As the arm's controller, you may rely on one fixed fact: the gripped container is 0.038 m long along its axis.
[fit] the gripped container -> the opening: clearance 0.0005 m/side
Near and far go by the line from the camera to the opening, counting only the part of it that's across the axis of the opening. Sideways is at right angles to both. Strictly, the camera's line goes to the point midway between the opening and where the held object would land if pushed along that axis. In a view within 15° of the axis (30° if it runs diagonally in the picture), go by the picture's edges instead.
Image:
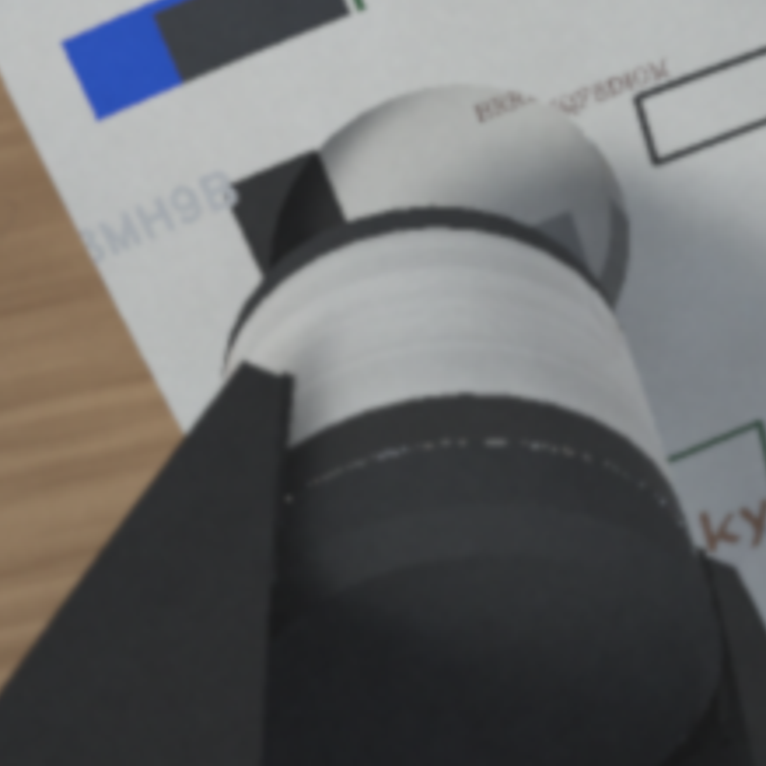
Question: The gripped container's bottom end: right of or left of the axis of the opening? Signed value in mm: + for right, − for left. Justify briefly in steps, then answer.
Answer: Leading end at [422, 367], opening at [454, 262]
Gap along the axis ≈ 14.8 mm
Pushed straight in, it lands at [395, 296]
Its miss has a component of 67.4 px left
Scale that way ≈ 10.55 px/mm
Offset = 67.4 / 10.55 = 6.4 mm
=> -6.4

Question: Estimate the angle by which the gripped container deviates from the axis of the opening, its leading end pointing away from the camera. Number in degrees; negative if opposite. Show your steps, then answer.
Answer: Leading end at [422, 367]
30 mm back along its center line: [458, 627]
If it were straight, that would be at [502, 572]
The difference has a component of 38.1 px away from the camera
At about 11.49 px/mm, that's 38.1 / 11.49 = 3.3 mm
Its rear end leans asin(3.3 / 30) = 6° that way, so its leading end points toward the camera
=> -6

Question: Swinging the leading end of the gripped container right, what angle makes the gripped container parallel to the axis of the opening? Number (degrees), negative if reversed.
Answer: -8

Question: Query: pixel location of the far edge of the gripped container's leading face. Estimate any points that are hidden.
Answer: [481, 486]

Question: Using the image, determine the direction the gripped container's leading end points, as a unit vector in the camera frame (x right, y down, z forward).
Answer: [-0.11, -0.63, 0.77]

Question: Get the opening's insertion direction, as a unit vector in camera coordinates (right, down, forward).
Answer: [-0.21, -0.50, 0.84]
